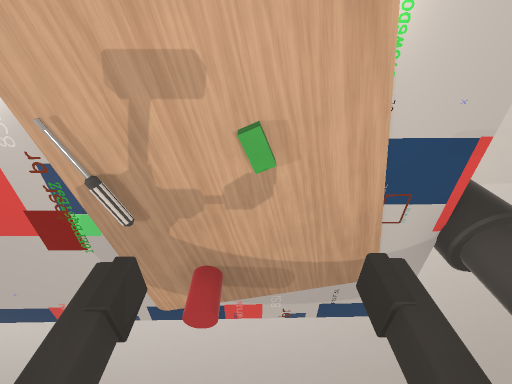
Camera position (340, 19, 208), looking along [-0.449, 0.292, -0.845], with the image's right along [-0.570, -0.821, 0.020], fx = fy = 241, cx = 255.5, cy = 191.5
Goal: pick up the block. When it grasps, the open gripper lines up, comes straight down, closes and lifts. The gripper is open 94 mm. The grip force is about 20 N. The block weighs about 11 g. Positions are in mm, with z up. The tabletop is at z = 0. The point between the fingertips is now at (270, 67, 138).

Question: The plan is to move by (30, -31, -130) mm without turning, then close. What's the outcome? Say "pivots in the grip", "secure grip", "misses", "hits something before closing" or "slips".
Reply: misses

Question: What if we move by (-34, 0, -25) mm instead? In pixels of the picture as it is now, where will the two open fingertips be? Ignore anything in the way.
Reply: (205, 270) and (366, 268)

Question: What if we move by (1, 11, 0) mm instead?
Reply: (124, 282) and (337, 279)
